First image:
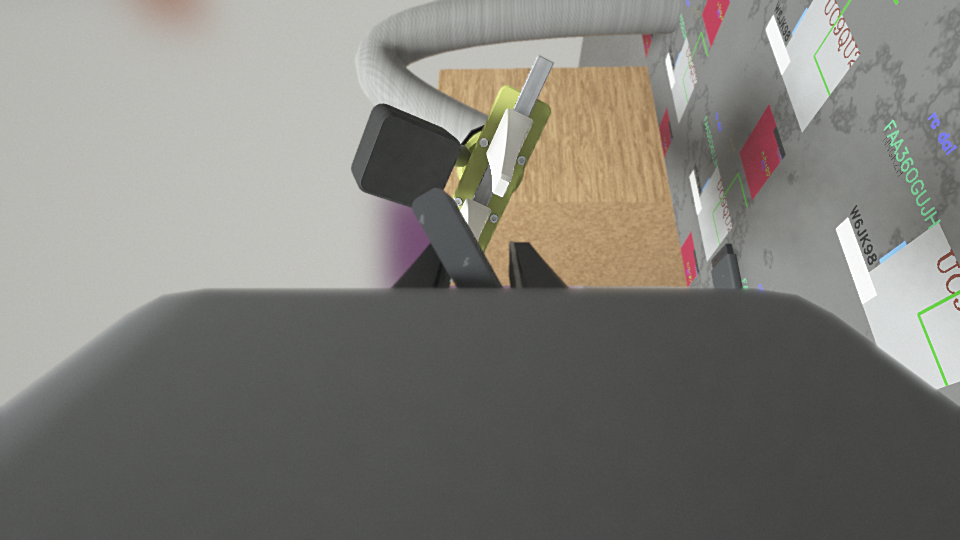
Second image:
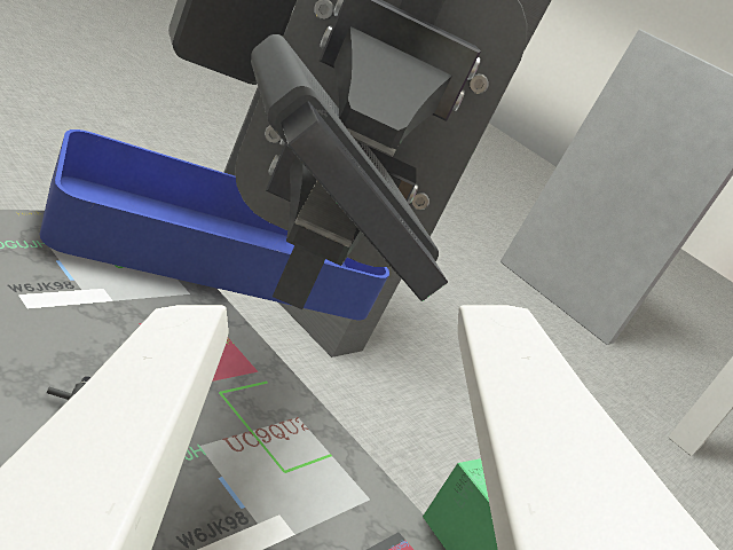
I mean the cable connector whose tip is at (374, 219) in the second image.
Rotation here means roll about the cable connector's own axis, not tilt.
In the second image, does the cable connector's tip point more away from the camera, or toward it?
Toward
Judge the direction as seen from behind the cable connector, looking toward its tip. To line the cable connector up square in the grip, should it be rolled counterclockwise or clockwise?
Clockwise
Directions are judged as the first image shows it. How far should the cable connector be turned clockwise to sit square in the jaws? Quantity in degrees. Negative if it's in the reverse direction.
+29.3
